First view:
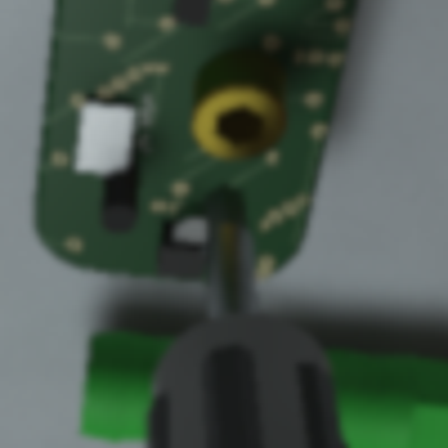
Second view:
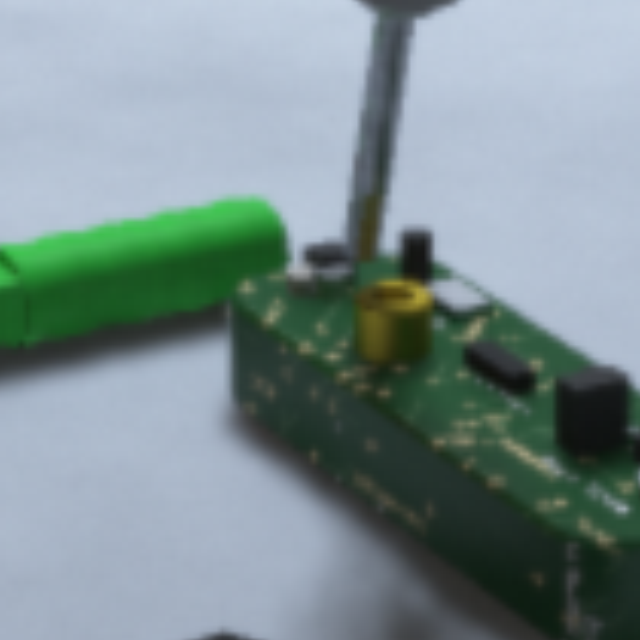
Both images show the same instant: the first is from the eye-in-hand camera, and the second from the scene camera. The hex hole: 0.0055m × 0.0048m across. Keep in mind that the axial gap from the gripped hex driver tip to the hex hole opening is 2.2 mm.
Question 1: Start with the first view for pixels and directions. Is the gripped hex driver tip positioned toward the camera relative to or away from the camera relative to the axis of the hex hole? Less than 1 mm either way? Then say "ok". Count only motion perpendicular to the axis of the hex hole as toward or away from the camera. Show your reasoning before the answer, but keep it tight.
The first view: tip at (224, 202), hex hole at (238, 125)
The second view: tip at (360, 253), hex hole at (393, 295)
Let g be the gap along the axis, d the offset away from the first view's camera, and s the offset to the right in the first view
s ≈ -1.2 mm
In the first view it looks 7.8 mm out along the axis: 0.61 g + 0.79 d = 7.8
In the second view it looks 4.7 mm out along the axis: 0.93 g + 0.3 d - 0.23 s = 4.7
Solving: g = 2.1 mm, d = 8.3 mm
Final answer: Away
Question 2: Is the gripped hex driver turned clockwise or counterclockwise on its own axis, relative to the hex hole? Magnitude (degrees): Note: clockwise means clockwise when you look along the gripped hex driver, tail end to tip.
Unclear from this view: probably between 1° clockwise and 27° counterclockwise. A closer look or another angle would help.
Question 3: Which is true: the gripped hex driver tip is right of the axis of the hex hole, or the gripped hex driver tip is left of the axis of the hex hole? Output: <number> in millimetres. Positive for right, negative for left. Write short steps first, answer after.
Tip at (224, 202), hex hole at (238, 125)
Gap along the axis ≈ 2.2 mm
Pushed straight in, it lands at (225, 188)
Its miss has a component of 12.3 px left
Scale that way ≈ 10.06 px/mm
Offset = 12.3 / 10.06 = 1.2 mm
Final answer: -1.2
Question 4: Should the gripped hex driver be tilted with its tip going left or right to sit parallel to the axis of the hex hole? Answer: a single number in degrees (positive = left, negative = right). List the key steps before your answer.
Tip at (224, 202)
30 mm back along its center line: (237, 342)
If it were straight, that would be at (218, 408)
The difference has a component of 17.5 px right
At about 11.1 px/mm, that's 17.5 / 11.1 = 1.6 mm
Its tail end leans asin(1.6 / 30) = 3° that way, so its tip points left
Final answer: -3
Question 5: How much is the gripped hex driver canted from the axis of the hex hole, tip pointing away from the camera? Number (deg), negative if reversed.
15
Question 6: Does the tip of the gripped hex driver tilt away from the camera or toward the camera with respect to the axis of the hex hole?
Away
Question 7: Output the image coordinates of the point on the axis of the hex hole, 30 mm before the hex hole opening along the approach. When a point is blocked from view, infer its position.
(234, 328)
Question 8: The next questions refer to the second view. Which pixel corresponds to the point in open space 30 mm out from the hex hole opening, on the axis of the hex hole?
(397, 52)
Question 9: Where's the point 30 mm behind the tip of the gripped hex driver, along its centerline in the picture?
(391, 41)
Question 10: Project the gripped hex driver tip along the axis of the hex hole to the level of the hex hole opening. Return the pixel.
(360, 271)
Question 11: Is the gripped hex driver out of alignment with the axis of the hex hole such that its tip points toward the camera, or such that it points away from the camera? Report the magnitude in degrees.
Away, 13°
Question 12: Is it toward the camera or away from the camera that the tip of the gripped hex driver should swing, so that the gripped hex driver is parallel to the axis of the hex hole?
Toward
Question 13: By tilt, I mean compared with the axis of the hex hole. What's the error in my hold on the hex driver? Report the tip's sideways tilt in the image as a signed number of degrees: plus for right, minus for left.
-6°
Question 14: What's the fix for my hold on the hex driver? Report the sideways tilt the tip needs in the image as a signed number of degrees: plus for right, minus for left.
6°
